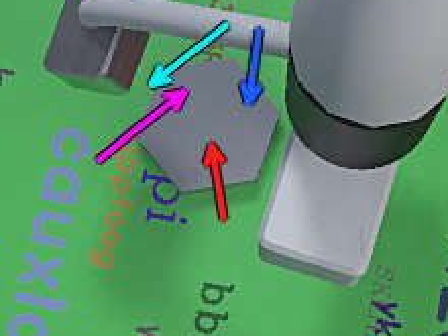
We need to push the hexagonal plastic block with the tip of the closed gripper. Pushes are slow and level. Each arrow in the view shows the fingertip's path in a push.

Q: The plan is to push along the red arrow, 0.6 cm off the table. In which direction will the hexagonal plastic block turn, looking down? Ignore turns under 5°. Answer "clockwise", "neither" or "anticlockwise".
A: neither
